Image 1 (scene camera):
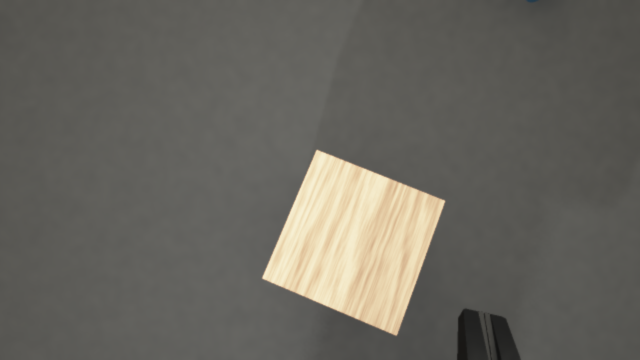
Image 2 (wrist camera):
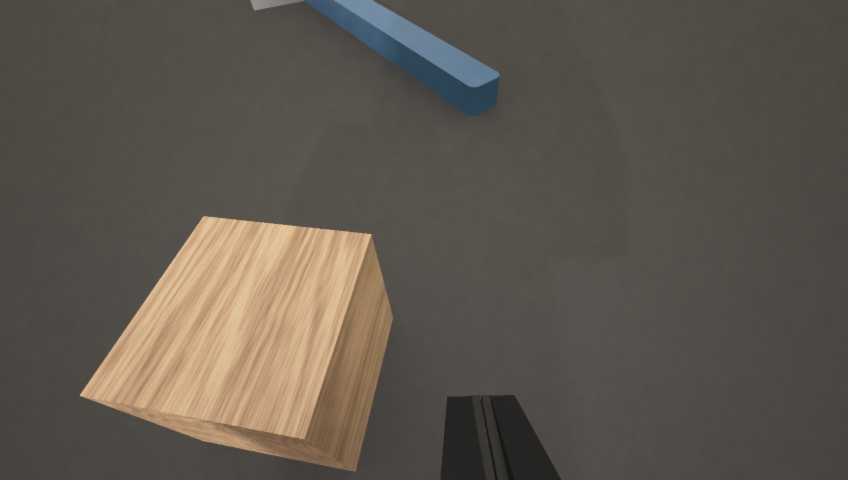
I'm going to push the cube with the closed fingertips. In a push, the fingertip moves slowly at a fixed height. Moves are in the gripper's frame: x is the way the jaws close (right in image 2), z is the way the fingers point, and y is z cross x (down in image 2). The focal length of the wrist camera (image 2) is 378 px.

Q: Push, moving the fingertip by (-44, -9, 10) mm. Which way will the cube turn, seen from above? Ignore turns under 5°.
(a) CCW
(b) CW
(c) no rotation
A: c
